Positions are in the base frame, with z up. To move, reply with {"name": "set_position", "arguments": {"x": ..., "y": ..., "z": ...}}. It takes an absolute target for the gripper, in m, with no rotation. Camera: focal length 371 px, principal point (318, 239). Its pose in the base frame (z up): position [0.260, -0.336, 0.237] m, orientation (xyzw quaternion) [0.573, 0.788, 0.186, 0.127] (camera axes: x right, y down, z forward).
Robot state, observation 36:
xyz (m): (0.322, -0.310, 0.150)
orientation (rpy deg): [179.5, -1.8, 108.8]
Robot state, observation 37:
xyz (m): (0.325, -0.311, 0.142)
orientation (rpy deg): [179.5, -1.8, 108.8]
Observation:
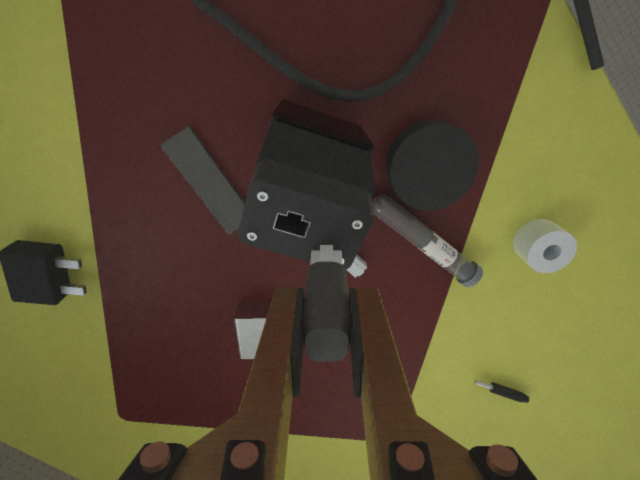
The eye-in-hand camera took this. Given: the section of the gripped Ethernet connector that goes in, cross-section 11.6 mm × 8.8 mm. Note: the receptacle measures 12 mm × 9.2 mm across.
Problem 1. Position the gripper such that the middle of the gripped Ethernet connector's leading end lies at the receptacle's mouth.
{"name": "set_position", "arguments": {"x": 0.316, "y": -0.328, "z": 0.142}}
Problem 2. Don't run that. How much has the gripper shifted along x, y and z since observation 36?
(0.003, -0.001, -0.008)
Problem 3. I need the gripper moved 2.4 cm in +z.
{"name": "set_position", "arguments": {"x": 0.325, "y": -0.311, "z": 0.166}}
